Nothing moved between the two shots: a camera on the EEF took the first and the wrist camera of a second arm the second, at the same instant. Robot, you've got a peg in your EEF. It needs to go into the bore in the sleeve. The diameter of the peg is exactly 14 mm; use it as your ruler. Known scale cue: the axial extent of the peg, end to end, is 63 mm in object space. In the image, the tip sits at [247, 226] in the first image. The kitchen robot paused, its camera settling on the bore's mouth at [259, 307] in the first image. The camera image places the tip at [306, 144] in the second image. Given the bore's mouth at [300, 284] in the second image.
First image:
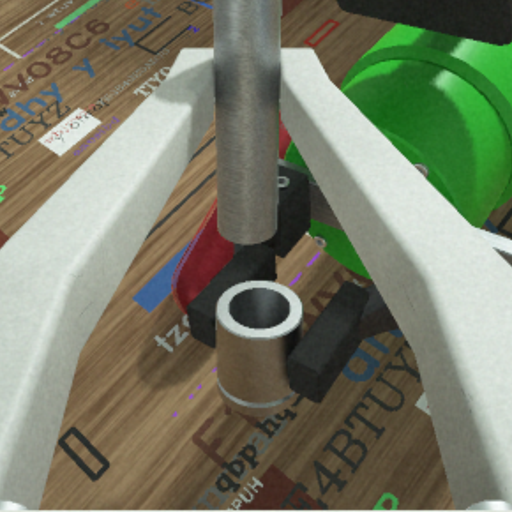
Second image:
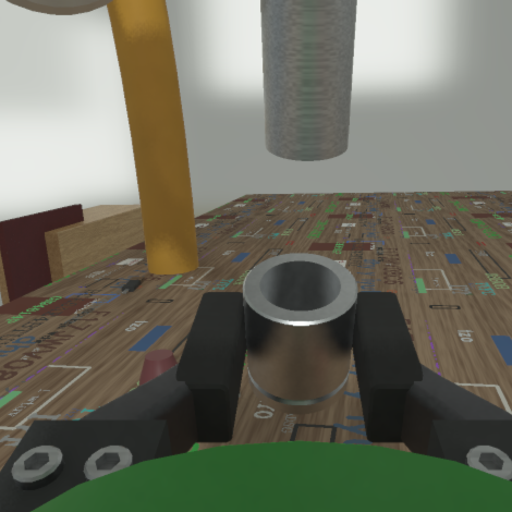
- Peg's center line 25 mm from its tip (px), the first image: [247, 132]
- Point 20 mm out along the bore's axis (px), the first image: [260, 241]
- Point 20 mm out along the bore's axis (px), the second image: [302, 191]
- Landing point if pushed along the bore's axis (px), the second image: [303, 270]
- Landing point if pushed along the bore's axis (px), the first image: [247, 316]

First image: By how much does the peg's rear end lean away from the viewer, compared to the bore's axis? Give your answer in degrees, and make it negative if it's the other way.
-1

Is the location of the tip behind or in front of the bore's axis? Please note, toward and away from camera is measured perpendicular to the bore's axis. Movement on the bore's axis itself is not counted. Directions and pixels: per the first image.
In front

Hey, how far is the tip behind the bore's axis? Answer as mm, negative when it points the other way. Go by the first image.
-3

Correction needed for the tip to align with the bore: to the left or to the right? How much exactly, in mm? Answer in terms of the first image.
3 mm right
